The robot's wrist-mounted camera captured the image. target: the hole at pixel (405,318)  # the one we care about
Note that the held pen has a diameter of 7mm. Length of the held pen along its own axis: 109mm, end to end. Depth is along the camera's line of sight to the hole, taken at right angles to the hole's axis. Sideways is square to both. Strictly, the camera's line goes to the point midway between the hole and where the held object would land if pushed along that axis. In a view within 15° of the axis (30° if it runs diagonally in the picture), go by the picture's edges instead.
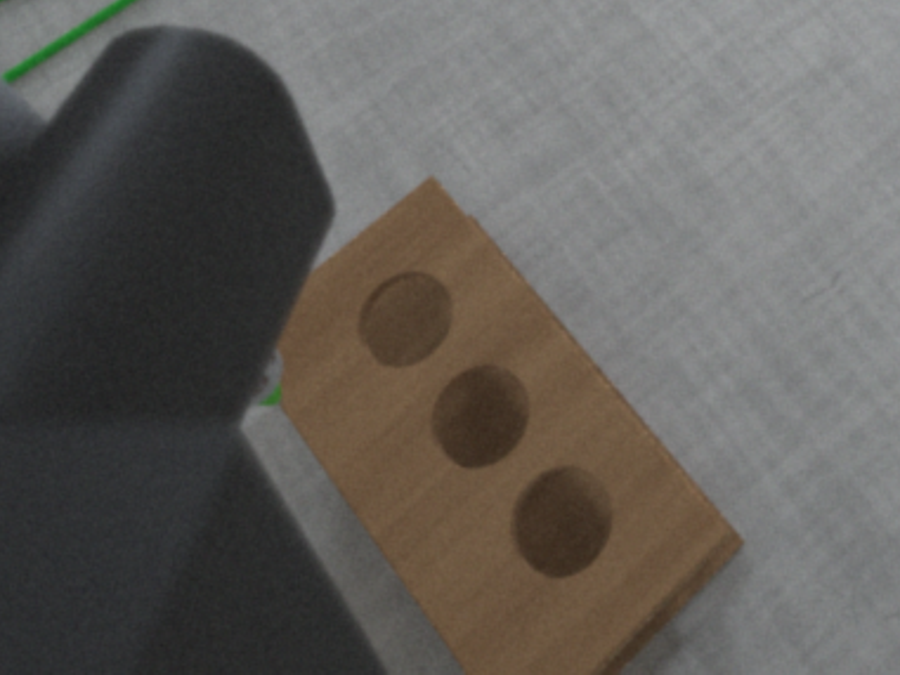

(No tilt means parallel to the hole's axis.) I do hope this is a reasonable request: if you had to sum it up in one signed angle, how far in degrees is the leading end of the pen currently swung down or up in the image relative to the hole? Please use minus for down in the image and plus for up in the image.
-6°
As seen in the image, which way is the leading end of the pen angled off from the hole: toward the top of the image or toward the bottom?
bottom
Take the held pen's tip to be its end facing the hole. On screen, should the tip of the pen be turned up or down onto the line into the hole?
up
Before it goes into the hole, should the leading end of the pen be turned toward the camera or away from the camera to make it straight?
toward
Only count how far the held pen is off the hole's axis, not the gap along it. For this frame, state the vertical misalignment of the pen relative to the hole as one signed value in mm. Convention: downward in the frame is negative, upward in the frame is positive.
-14.8 mm
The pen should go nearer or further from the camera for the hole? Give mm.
Further, 8.3 mm.
